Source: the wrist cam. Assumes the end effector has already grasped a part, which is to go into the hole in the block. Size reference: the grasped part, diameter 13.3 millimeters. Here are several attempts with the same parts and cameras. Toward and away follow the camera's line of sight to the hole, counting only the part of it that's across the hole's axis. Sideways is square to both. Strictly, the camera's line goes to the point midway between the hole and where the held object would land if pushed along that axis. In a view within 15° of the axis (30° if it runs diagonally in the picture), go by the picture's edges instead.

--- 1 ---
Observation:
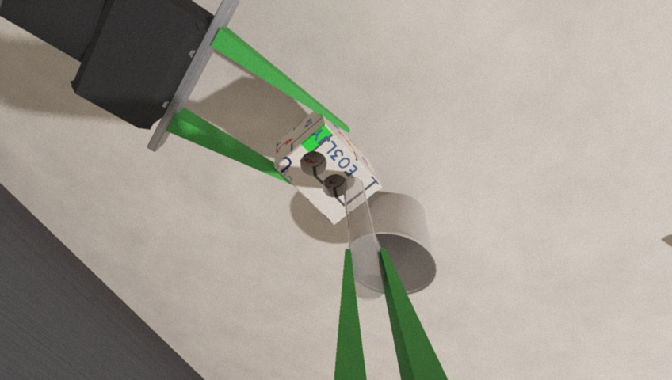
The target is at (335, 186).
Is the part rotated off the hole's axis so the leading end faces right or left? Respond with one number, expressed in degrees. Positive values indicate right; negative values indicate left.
+4

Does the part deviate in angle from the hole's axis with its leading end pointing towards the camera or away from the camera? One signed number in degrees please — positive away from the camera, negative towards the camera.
+1
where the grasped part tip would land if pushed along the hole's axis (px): (351, 181)

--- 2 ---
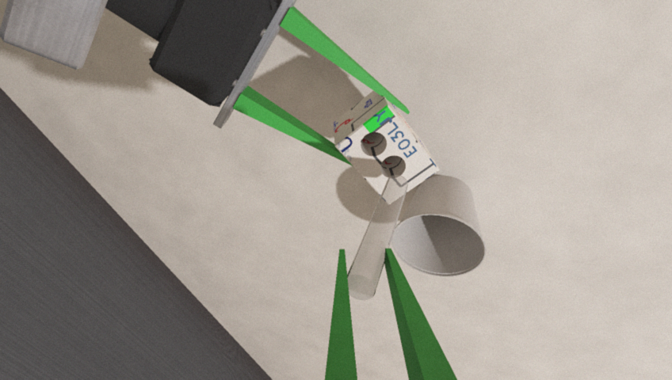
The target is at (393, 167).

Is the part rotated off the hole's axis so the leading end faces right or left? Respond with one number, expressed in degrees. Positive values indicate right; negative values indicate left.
+17

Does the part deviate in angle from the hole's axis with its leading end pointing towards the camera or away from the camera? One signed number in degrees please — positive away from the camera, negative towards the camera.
+8

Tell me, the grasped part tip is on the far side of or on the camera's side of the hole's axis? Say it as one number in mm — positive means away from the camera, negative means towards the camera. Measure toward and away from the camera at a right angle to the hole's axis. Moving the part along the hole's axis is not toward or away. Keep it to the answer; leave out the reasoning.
+2.5
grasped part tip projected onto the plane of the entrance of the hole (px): (392, 170)

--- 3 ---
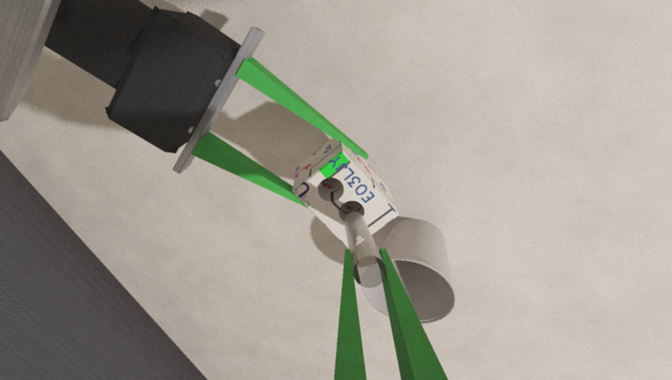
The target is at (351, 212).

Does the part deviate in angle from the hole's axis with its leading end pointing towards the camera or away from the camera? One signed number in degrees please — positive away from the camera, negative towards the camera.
+16

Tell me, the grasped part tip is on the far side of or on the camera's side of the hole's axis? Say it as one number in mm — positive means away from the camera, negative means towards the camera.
+5.0
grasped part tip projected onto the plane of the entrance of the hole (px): (353, 218)

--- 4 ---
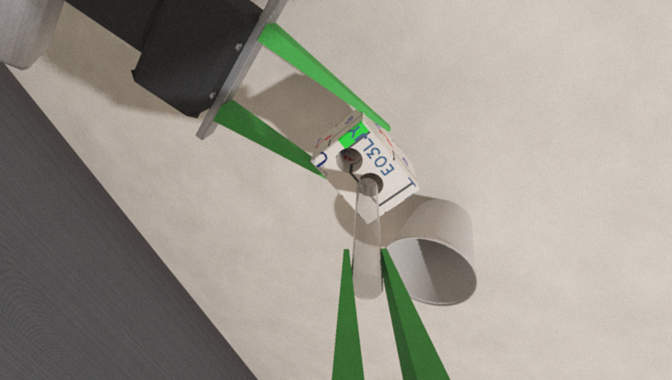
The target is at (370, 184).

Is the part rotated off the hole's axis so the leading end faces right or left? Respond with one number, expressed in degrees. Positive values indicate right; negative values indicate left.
0

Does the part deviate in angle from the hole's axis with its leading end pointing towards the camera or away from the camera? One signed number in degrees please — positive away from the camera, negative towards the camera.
0

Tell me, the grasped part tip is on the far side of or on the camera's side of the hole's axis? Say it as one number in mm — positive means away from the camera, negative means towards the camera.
+0.2
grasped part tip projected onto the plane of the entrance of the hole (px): (367, 185)

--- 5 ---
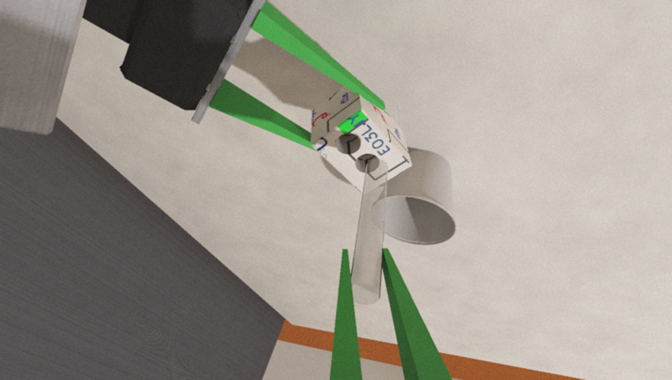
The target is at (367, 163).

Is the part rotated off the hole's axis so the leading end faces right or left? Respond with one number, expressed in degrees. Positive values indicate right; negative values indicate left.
+9

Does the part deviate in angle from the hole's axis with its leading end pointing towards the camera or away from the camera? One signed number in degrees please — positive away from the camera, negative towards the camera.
+7

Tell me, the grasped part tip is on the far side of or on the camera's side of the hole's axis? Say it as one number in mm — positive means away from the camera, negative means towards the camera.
-14.6
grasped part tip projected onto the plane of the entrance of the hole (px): (373, 144)

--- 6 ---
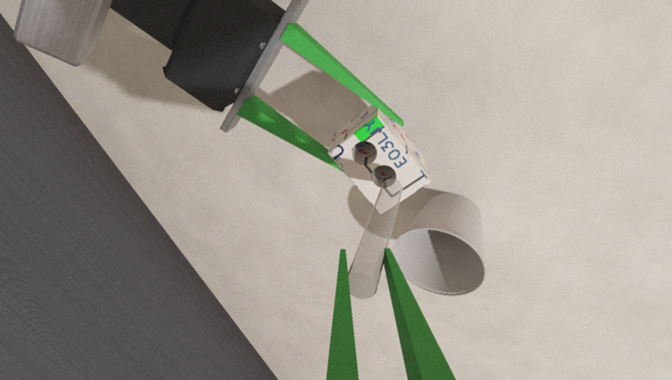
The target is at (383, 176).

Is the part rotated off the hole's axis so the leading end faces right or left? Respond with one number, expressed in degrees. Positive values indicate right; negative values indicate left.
+9

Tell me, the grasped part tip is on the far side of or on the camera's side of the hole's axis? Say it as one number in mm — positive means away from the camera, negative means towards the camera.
-0.6
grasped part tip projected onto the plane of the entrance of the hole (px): (391, 175)

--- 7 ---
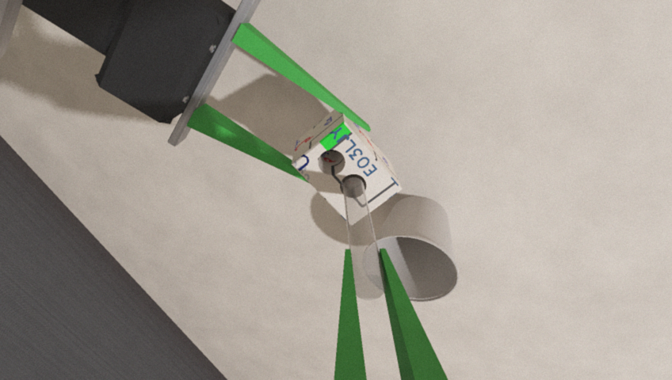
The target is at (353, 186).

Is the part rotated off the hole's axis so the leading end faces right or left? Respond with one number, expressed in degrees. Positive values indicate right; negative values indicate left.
0

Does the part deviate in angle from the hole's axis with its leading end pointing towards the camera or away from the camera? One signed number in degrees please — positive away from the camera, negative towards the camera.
0

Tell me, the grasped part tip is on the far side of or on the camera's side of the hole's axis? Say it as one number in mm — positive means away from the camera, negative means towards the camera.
0.0
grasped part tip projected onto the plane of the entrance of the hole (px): (353, 186)

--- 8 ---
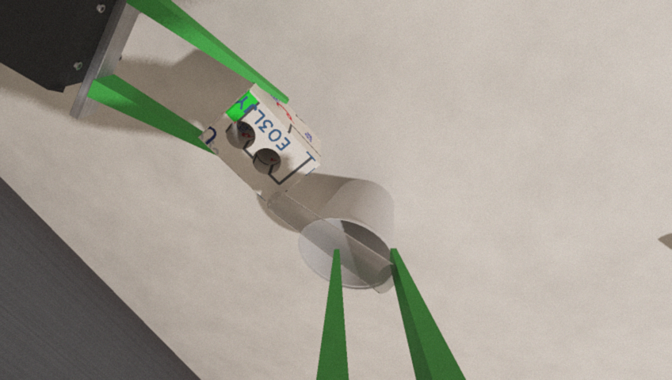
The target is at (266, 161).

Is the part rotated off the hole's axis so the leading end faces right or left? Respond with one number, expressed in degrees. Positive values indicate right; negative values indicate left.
-31

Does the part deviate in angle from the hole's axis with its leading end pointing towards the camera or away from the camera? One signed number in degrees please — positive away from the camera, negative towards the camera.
+15

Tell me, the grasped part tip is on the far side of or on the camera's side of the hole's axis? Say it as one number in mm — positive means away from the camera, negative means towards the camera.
+21.2
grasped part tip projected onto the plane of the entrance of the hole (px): (277, 197)
